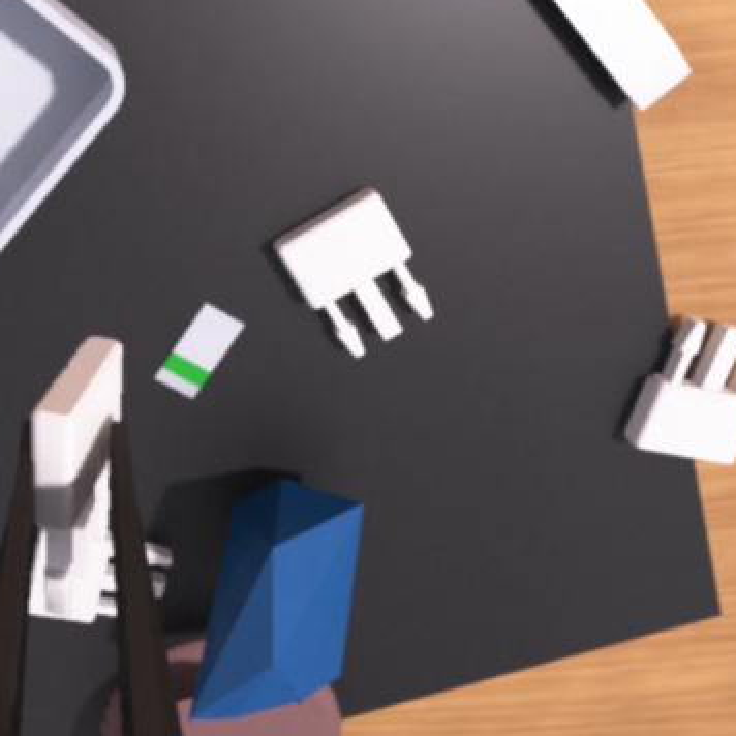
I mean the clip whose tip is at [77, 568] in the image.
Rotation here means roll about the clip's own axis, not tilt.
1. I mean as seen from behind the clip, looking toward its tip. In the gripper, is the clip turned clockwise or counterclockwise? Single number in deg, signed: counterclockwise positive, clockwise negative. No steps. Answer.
-18

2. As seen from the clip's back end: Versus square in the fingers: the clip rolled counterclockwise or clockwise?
clockwise

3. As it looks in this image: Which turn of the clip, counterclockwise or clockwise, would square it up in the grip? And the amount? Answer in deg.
counterclockwise, 18°

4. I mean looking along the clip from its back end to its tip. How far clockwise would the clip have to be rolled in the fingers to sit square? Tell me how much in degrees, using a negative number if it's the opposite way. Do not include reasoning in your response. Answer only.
-18
